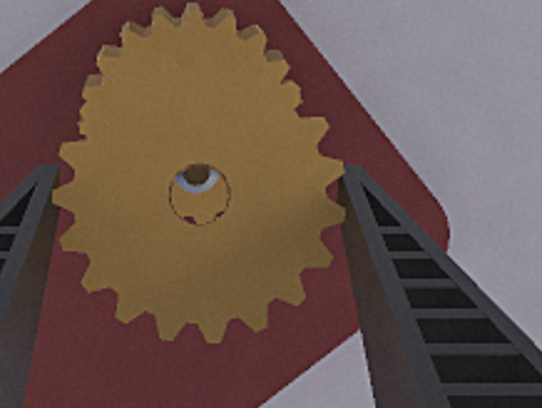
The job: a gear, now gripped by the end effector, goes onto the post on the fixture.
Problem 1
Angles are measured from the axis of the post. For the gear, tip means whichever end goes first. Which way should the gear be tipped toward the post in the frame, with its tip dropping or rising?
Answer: rising
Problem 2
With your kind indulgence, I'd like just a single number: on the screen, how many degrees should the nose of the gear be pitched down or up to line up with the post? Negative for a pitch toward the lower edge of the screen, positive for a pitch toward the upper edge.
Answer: +15°
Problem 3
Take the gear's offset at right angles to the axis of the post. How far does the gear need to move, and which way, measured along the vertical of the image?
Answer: 2.0 mm toward the top
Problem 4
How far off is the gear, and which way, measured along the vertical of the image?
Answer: 2.0 mm toward the bottom
